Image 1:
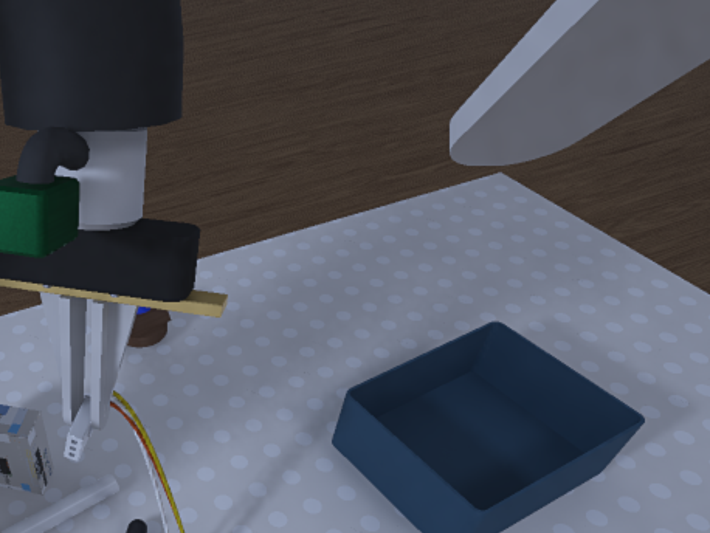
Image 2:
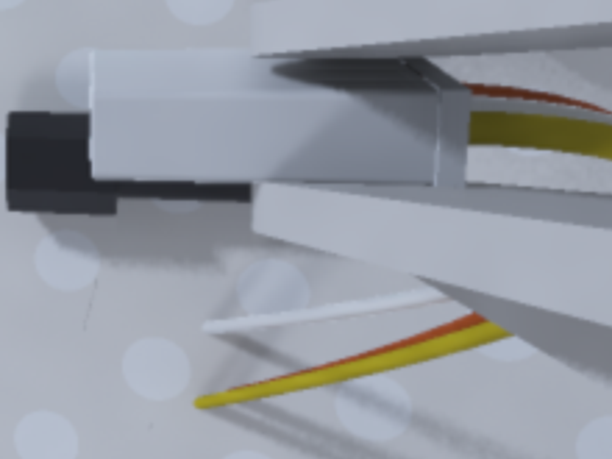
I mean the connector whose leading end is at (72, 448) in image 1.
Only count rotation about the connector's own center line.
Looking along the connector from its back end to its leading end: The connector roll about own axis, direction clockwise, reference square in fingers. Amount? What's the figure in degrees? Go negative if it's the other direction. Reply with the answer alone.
-13

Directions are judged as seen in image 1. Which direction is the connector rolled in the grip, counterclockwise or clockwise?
Clockwise
